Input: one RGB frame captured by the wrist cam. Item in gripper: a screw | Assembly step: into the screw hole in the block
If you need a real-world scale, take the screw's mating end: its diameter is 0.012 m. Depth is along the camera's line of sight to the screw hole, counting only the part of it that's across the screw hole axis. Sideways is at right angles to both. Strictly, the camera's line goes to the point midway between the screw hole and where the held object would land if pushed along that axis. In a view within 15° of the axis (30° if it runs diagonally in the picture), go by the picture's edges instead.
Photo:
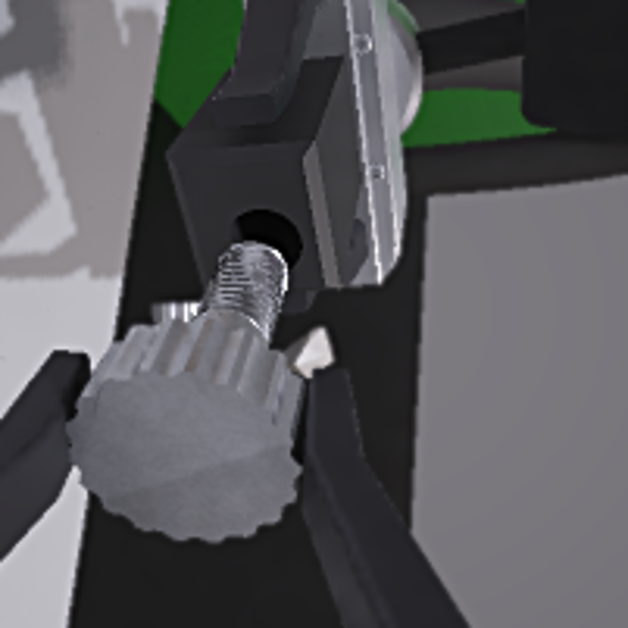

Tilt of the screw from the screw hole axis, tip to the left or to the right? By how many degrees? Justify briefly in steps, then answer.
Tip at [254, 270]
30 mm back along its center line: [211, 385]
If it were straight, that would be at [210, 383]
The difference has a component of 1.3 px to the right
At about 7.44 px/mm, that's 1.3 / 7.44 = 0.2 mm
Its rear end leans asin(0.2 / 30) = 0° that way
Answer: 0°
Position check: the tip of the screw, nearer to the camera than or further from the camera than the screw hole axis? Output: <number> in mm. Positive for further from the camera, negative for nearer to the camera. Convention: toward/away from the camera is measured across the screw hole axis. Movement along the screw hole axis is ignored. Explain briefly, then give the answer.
Tip at [254, 270], screw hole at [264, 243]
Gap along the axis ≈ 10.7 mm
Pushed straight in, it lands at [265, 239]
Its miss has a component of 3.5 px nearer to the camera
Scale that way ≈ 4.8 px/mm
Offset = 3.5 / 4.8 = 0.7 mm
Answer: -0.7
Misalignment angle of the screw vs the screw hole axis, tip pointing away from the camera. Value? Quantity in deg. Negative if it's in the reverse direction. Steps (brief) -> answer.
If it were straight, the screw would be seen about 33° from end-on
It's seen about 34° from end-on
Its rear end leans 34 - 33 = 1° further from the camera, so its tip points nearer to the camera
Answer: -1
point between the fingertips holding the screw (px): [202, 392]
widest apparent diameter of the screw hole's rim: 77 px
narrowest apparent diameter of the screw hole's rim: 64 px
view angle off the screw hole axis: 31°
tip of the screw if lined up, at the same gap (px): [253, 274]
